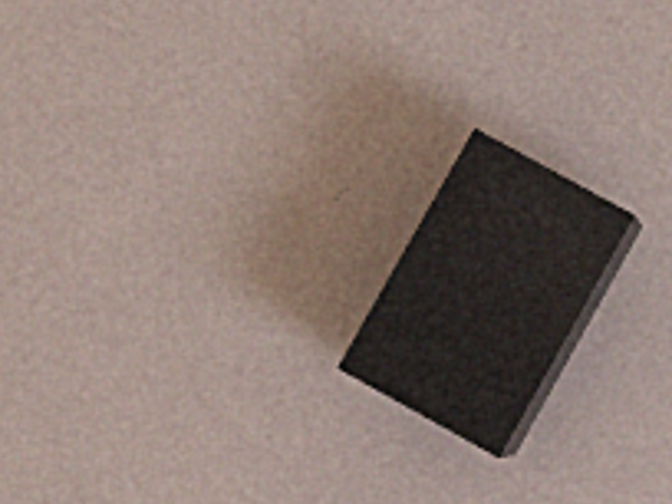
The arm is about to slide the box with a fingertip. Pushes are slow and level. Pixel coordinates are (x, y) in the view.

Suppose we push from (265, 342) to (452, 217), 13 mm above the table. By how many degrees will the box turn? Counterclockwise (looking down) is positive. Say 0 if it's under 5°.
-15
